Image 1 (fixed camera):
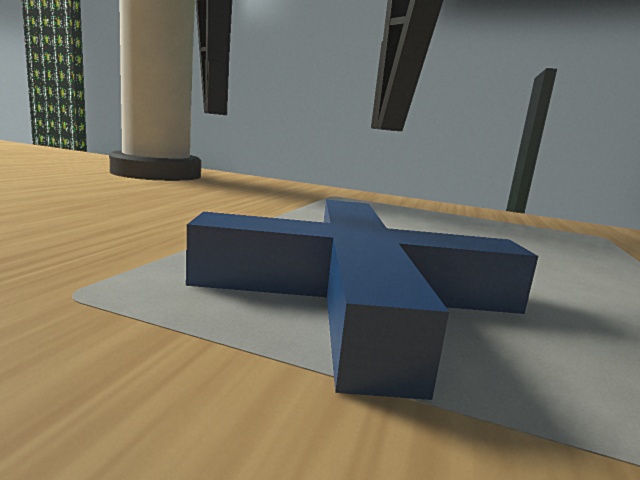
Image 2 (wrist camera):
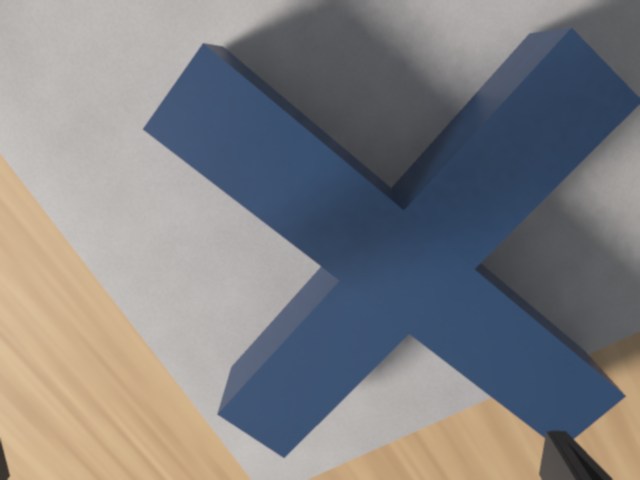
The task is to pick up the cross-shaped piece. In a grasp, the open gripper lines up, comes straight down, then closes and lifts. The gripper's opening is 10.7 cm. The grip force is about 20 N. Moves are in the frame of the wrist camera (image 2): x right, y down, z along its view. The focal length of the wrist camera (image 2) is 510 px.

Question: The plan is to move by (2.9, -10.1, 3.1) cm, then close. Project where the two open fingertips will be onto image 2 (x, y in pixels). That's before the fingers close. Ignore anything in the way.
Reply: (189, 17) and (602, 15)

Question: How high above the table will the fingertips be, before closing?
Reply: 0.3 cm

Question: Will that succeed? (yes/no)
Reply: no

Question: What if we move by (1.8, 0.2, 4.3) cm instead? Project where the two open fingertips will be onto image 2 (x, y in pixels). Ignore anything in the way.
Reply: (163, 396) and (539, 394)

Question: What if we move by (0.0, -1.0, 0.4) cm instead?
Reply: (17, 398) and (533, 396)
